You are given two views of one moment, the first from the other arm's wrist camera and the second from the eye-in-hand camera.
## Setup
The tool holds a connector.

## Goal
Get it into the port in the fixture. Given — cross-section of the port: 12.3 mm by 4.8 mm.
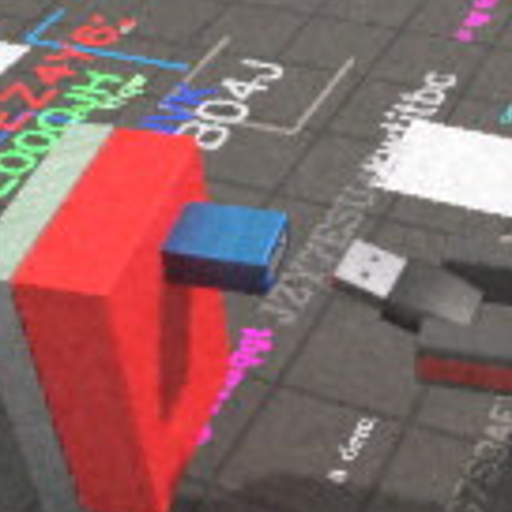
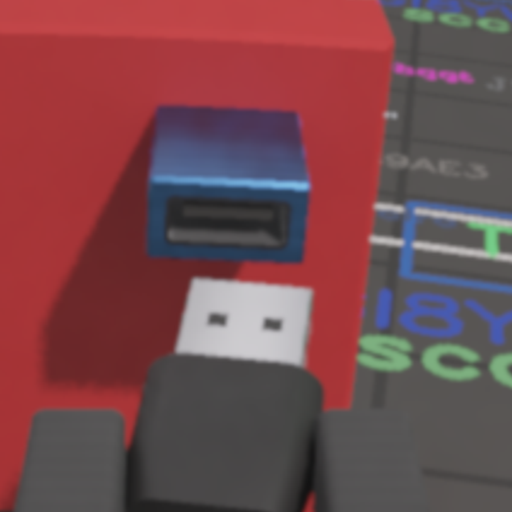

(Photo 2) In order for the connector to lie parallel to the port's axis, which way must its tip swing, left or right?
left

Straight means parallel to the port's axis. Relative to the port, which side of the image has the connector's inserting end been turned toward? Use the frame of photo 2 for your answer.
Right

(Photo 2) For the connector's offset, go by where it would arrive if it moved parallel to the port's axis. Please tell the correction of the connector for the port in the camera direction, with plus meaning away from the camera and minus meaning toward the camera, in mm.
-2.3 mm

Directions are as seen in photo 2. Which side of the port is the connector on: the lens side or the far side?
the far side

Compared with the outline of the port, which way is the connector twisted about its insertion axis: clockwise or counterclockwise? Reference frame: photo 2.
It's twisted counterclockwise.

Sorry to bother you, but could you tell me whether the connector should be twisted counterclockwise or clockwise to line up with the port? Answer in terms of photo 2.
Clockwise

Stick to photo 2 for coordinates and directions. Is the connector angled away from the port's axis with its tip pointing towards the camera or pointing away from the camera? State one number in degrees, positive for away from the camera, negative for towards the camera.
-14

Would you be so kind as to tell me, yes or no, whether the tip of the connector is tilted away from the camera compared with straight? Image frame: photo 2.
No
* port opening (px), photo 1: (277, 254)
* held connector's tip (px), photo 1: (343, 262)
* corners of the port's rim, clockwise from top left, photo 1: (285, 227), (286, 245), (270, 282), (268, 264)
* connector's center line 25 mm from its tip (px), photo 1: (451, 311)
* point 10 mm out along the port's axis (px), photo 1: (323, 260)
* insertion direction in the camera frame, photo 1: [-0.95, -0.12, 0.27]
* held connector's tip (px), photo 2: (252, 299)
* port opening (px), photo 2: (227, 222)
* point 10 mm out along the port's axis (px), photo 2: (228, 264)
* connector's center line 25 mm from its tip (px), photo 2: (215, 491)
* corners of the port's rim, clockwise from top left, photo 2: (170, 199), (286, 205), (283, 245), (169, 240)
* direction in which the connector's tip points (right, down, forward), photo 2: [0.15, -0.77, 0.62]
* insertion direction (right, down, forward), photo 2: [0.00, -0.59, 0.81]
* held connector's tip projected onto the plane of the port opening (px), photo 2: (249, 240)
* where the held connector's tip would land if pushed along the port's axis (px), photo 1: (281, 254)

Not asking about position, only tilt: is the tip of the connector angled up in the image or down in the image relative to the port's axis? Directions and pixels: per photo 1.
up

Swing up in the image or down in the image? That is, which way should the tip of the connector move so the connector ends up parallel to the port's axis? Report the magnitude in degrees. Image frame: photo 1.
down, 16°

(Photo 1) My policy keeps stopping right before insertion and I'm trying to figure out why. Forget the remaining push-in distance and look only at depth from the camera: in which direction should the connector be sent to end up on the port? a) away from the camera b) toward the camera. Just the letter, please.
b
